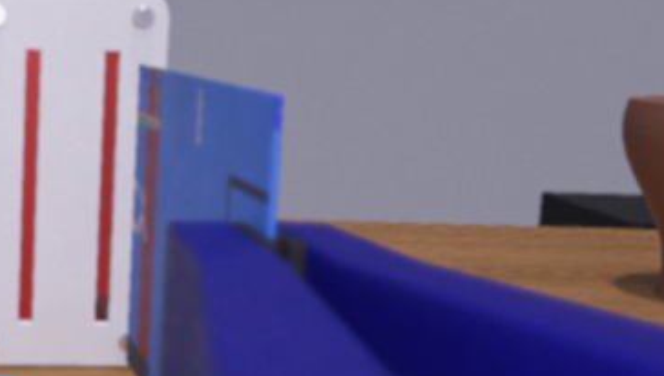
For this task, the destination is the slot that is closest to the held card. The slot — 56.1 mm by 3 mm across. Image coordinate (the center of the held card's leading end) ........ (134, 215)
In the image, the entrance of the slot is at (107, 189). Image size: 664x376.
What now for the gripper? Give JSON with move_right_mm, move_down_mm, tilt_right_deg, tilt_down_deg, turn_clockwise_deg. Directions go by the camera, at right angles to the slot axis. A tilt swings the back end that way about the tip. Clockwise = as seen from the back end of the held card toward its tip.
{"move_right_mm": 0.4, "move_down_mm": -0.1, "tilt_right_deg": 0, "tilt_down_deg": 0, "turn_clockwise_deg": 0}
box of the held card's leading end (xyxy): [126, 71, 143, 353]
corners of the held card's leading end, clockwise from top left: (138, 71), (143, 72), (131, 353), (126, 353)
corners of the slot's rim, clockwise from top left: (105, 51), (120, 51), (109, 323), (94, 323)
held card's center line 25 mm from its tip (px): (162, 239)

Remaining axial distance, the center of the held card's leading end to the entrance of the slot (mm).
Can't tell exactly when looking along the axis: about 9 to 37 mm. A look from the side would help.
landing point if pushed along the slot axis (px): (105, 190)
